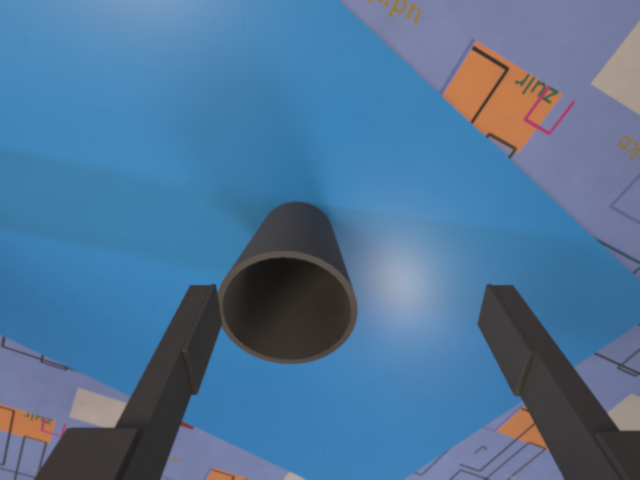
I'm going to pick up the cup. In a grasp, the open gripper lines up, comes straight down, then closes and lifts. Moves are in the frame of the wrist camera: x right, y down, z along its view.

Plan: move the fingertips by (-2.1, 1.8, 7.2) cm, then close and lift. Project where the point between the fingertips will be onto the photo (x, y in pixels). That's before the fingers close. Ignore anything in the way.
(305, 314)

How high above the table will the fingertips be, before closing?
6.7 cm

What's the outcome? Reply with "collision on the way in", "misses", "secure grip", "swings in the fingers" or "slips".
secure grip
